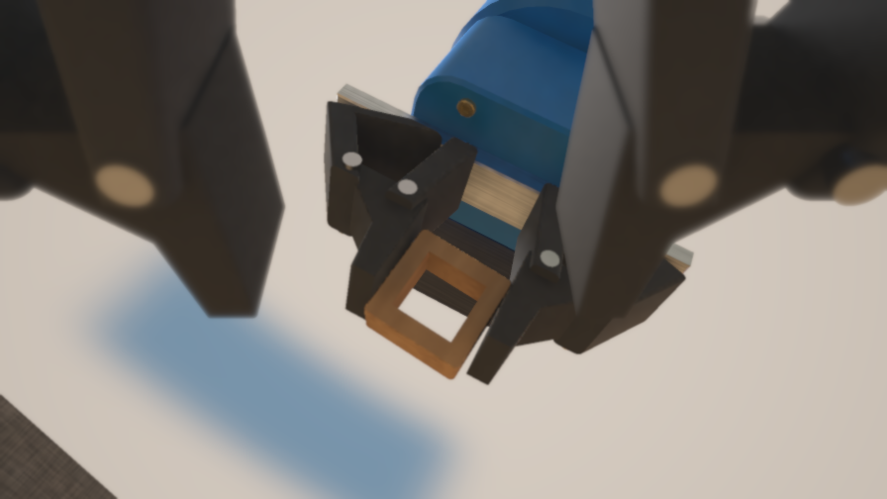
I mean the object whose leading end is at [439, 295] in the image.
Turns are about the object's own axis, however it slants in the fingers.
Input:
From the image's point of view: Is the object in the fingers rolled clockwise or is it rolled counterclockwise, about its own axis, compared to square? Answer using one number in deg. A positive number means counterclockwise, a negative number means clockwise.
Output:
-4.9

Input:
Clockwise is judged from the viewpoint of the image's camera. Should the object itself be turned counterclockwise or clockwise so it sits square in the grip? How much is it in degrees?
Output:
4.9° counterclockwise

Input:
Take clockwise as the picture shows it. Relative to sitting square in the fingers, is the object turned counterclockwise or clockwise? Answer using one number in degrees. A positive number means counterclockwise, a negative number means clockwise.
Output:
-4.9

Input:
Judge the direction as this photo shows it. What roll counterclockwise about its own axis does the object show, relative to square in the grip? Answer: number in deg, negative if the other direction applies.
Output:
-4.9
